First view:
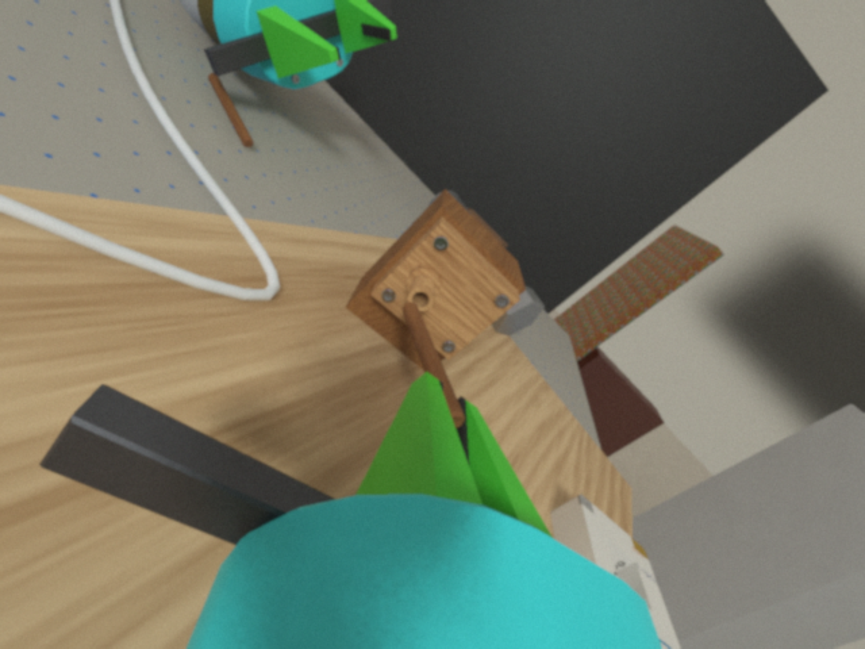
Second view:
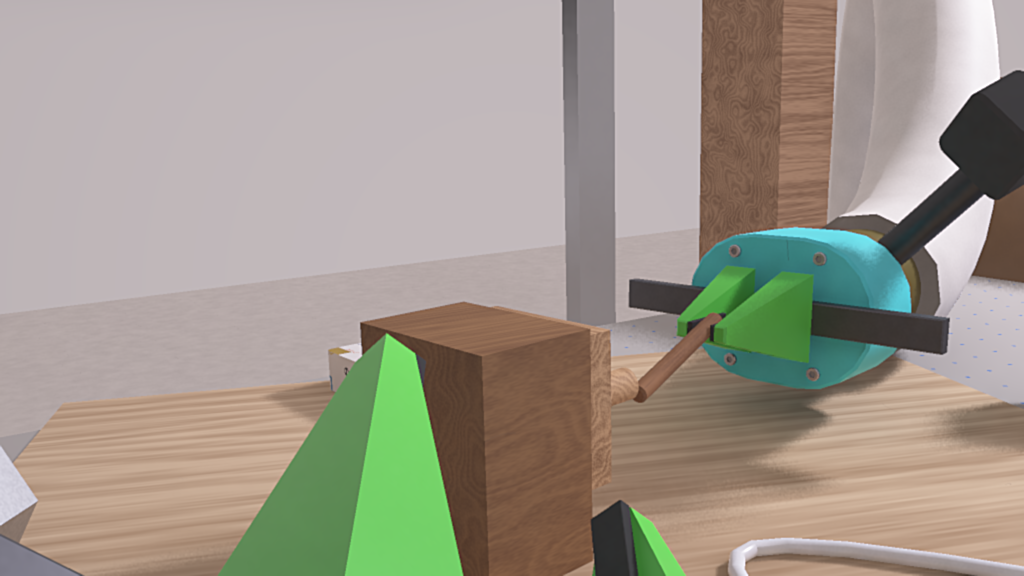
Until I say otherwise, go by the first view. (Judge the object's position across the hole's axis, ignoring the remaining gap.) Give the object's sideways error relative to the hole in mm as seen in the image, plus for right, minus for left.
-3.2 mm
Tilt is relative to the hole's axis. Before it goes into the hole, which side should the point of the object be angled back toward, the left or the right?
It should be angled back toward the right.
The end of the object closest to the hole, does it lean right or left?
It leans left.
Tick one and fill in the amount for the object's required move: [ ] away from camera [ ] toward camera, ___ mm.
Toward camera, 2.8 mm
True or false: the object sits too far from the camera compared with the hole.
True
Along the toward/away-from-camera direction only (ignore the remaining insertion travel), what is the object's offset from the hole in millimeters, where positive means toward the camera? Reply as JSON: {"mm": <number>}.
{"mm": -2.8}
